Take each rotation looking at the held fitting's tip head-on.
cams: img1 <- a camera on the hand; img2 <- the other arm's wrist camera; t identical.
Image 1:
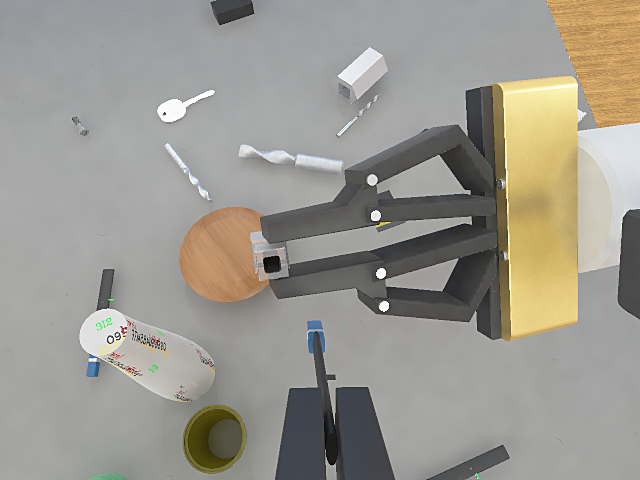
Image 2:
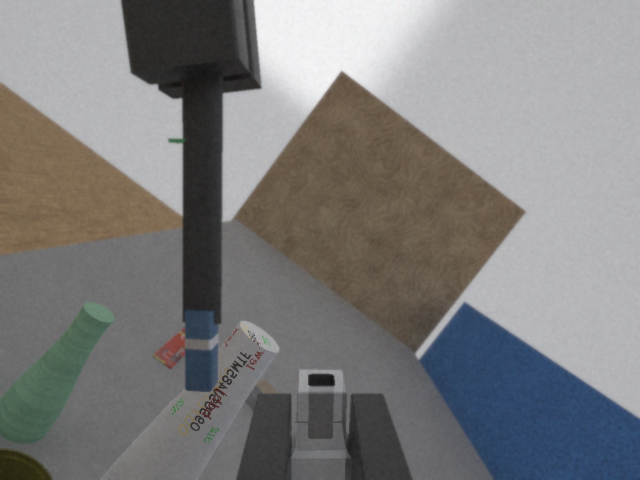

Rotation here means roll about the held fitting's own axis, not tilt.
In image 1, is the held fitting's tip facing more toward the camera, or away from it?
Away
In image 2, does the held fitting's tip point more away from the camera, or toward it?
Away
